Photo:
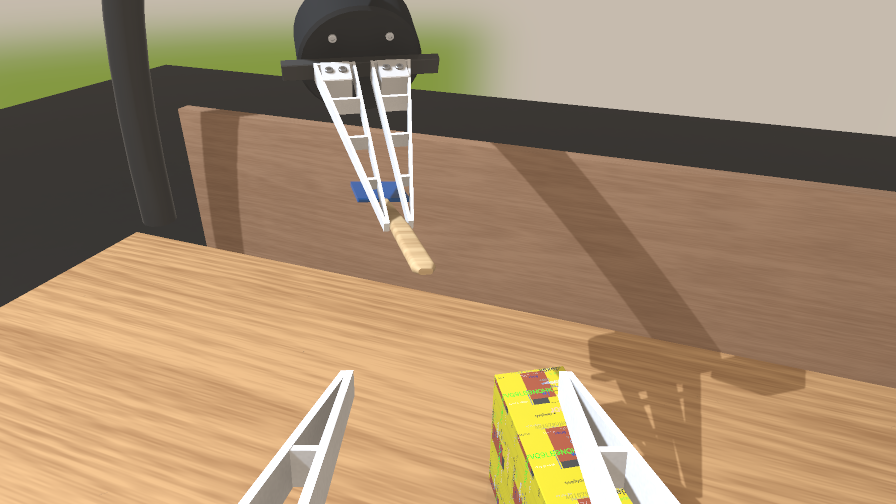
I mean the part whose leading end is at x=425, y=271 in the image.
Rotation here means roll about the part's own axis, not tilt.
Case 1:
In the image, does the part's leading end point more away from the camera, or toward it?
toward

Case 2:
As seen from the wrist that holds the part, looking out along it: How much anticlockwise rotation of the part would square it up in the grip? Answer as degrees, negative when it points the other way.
-5.4
